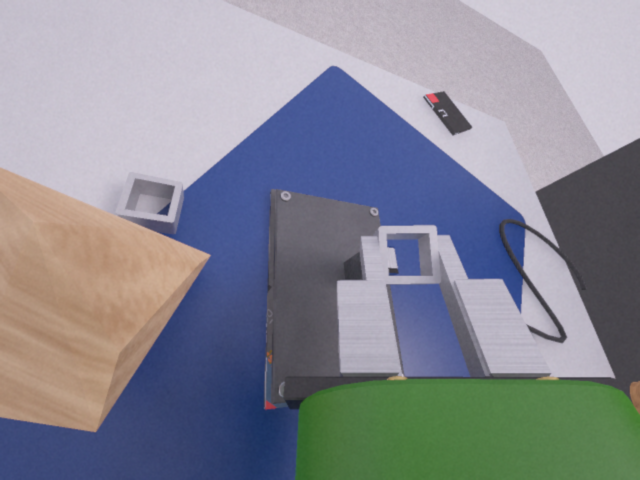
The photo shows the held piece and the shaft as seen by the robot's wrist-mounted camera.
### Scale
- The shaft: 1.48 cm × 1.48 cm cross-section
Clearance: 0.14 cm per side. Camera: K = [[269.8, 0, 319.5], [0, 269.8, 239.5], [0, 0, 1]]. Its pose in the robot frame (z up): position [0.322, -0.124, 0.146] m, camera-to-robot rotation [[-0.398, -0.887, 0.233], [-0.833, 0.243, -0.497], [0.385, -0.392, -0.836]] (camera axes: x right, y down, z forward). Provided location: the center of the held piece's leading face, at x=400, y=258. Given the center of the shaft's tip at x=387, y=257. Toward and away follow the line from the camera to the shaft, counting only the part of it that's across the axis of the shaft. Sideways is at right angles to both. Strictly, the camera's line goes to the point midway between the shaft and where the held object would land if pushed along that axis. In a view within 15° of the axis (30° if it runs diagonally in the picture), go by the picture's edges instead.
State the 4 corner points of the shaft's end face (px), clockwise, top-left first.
x=376, y=246, x=394, y=248, x=397, y=268, x=379, y=266

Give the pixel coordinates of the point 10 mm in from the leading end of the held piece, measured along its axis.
x=406, y=255

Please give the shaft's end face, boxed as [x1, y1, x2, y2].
[376, 246, 397, 268]

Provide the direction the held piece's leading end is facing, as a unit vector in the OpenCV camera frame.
[0.03, 0.18, 0.98]

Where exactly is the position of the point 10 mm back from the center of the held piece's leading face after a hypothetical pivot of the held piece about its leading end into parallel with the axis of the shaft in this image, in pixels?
x=414, y=250

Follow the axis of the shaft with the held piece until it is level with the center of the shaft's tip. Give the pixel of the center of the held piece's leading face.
x=385, y=266

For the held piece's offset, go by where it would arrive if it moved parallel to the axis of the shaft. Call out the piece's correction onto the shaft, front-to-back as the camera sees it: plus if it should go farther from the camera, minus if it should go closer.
+4 mm

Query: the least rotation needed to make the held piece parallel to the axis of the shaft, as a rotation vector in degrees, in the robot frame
[28, 3, 0]

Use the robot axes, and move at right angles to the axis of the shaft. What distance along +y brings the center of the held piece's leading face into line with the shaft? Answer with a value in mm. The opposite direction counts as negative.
-4

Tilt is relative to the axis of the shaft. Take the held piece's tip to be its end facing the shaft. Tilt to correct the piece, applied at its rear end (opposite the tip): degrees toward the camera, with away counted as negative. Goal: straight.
-28°

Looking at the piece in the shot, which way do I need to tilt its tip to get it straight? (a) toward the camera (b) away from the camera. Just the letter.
a

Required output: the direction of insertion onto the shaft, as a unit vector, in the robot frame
[0.00, 0.00, -1.00]

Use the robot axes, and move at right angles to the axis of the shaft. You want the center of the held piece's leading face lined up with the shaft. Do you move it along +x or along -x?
+x

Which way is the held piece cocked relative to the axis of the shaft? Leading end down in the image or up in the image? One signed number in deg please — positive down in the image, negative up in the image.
-1

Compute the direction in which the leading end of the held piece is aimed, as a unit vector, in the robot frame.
[0.05, -0.47, -0.88]
